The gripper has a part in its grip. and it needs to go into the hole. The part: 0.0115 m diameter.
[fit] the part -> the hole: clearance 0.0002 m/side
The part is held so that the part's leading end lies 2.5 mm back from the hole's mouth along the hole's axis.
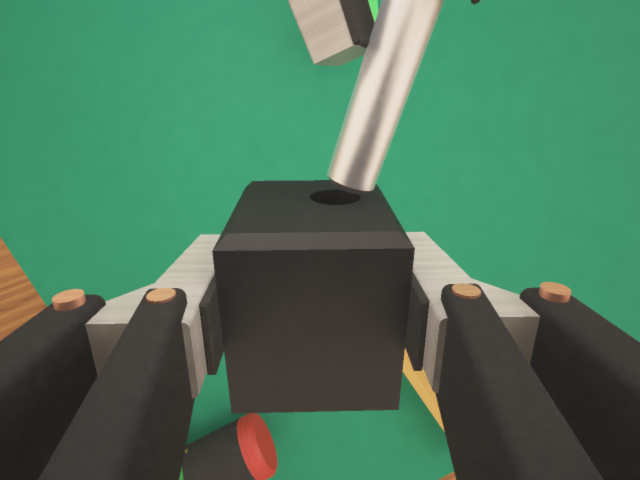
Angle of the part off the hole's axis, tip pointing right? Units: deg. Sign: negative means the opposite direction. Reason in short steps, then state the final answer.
Tip at [348, 186]
30 mm back along its center line: [394, 51]
If it were straight, that would be at [352, 45]
The difference has a component of 43.0 px right
At about 4.93 px/mm, that's 43.0 / 4.93 = 8.7 mm
Its back end leans asin(8.7 / 30) = 17° that way, so its tip points left
Answer: -17
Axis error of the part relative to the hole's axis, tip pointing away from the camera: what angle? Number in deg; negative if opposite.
1
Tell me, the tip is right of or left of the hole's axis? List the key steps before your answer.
Tip at [348, 186], hole at [335, 196]
Gap along the axis ≈ 2.5 mm
Pushed straight in, it lands at [348, 196]
Its miss has a component of 12.9 px right
Scale that way ≈ 4.24 px/mm
Offset = 12.9 / 4.24 = 3.0 mm
Answer: right
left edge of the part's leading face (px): [331, 181]
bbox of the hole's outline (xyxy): [310, 189, 360, 204]
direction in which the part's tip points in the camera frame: [-0.29, 0.87, 0.40]
